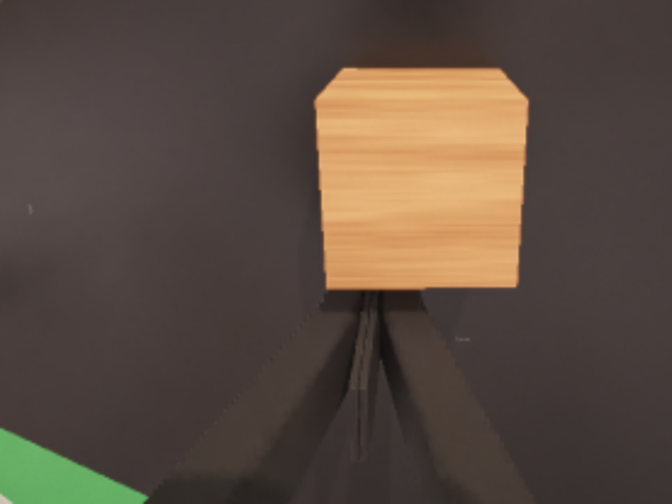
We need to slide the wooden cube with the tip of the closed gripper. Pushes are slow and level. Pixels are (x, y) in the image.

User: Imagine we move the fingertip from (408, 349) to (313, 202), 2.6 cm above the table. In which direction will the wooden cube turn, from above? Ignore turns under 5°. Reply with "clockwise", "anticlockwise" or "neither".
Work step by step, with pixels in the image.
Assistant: In the image, it goes mostly up.
The center of mass is at (421, 168). Projected to the push's height, it's at (422, 183).
The push's line passes left of the center of mass.
Pushing up, left of the center of mass, turns it clockwise.
Answer: clockwise
